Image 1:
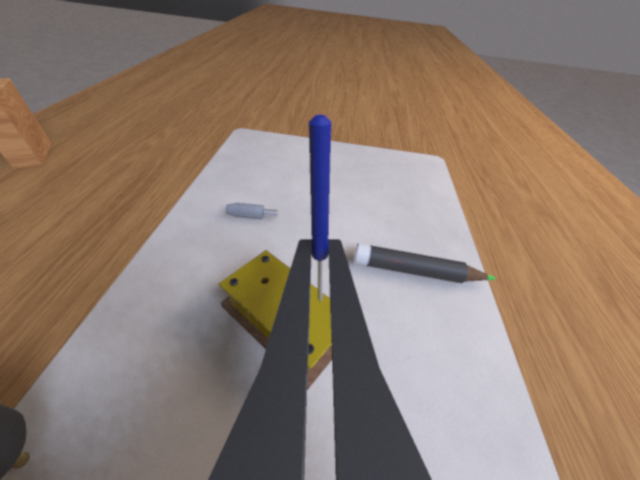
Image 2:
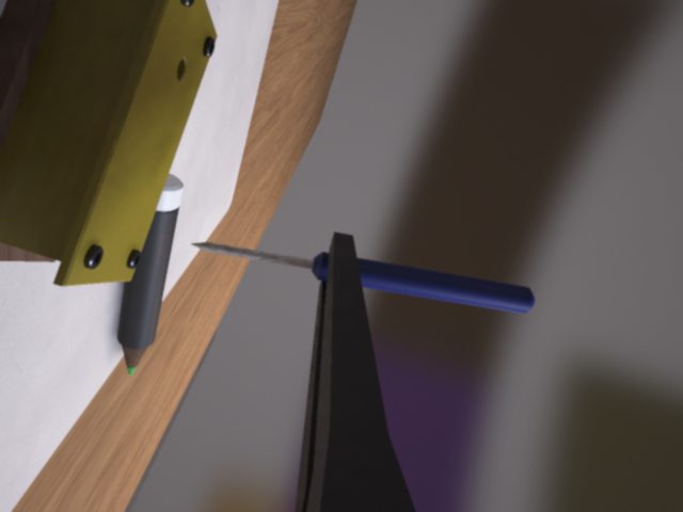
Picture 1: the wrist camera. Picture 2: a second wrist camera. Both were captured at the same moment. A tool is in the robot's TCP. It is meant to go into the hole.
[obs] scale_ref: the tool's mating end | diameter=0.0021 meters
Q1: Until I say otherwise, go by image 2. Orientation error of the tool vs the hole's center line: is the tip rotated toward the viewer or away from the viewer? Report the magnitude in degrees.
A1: Toward, 4°
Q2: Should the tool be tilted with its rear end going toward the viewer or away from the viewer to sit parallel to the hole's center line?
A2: Toward
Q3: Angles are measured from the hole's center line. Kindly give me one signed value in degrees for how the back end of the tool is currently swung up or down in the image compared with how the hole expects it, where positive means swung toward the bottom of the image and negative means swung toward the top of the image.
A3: -8°
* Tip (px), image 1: [319, 302]
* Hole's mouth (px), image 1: [264, 280]
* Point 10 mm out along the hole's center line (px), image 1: [263, 268]
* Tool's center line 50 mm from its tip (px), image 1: [319, 201]
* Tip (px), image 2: [191, 244]
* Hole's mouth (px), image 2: [181, 69]
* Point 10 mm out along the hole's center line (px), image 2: [229, 86]
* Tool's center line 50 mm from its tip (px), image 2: [422, 282]
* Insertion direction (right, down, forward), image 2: [-0.95, -0.32, -0.07]
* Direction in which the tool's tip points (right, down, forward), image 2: [-0.98, -0.17, -0.13]
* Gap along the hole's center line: 12.6 mm
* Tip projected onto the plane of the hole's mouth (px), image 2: [131, 224]
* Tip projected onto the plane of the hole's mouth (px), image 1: [317, 316]
